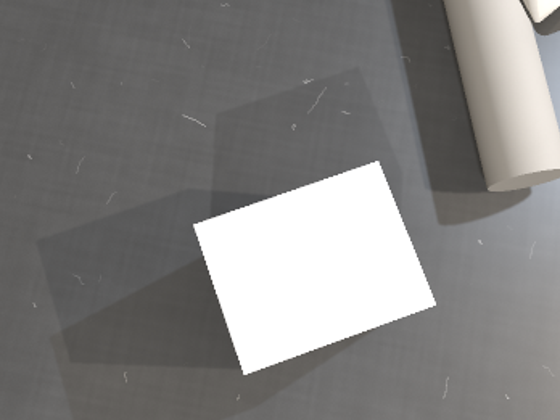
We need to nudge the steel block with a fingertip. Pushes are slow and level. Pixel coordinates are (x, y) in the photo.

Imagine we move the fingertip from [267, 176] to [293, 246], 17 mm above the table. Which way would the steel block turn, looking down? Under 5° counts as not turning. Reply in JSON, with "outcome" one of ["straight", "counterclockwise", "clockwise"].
{"outcome": "straight"}
